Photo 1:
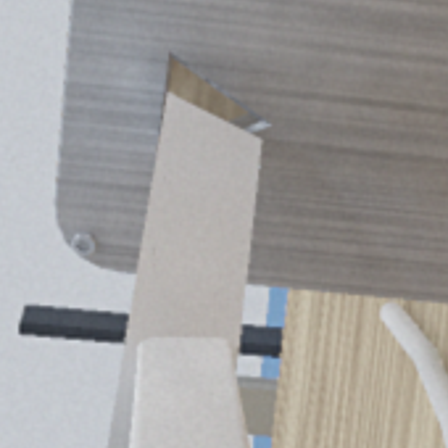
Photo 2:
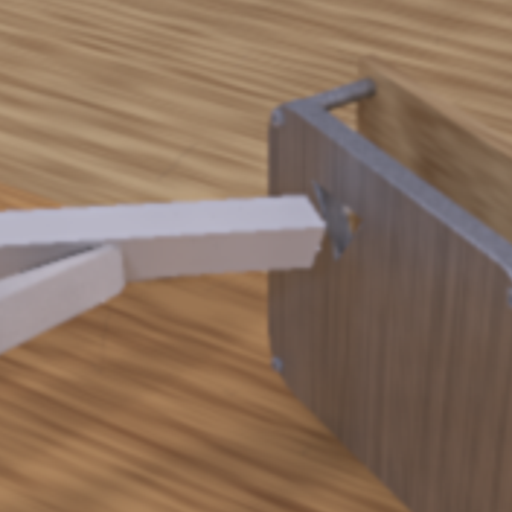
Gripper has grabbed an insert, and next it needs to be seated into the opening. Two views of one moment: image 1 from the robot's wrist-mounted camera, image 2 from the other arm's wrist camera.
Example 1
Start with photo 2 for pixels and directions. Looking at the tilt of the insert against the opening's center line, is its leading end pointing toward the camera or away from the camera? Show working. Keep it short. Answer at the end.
If it were straight, the insert would be seen about 62° from end-on
It's seen about 74° from end-on
Its tail end leans 74 - 62 = 12° away from the camera, so its leading end points toward the camera
Answer: toward
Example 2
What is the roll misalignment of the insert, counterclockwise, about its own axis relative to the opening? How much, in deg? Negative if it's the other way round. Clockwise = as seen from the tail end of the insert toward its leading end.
7
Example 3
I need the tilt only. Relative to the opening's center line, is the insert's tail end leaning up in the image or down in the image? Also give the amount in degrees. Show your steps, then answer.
Leading end at (315, 229)
50 mm back along its center line: (103, 242)
If it were straight, that would be at (127, 301)
The difference has a component of 65.3 px up in the image
At about 4.51 px/mm, that's 65.3 / 4.51 = 14.5 mm
Its tail end leans asin(14.5 / 50) = 17° that way, so its leading end points down in the image
Answer: 17° up
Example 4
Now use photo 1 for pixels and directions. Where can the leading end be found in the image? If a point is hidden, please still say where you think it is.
(200, 133)
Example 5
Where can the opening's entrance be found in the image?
(198, 116)
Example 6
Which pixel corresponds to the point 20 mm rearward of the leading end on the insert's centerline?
(186, 227)
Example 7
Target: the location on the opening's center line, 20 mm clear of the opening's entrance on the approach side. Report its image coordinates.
(203, 173)
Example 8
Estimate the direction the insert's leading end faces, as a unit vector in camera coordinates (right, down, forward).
[0.10, -0.81, 0.58]
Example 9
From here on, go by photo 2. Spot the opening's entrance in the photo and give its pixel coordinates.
(337, 221)
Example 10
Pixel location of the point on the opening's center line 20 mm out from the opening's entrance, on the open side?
(266, 248)
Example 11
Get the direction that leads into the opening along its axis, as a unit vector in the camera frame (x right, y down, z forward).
[0.85, -0.27, 0.46]
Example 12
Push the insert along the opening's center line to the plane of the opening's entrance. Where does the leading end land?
(337, 221)
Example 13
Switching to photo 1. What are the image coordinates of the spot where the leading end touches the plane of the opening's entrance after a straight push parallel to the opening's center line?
(198, 116)
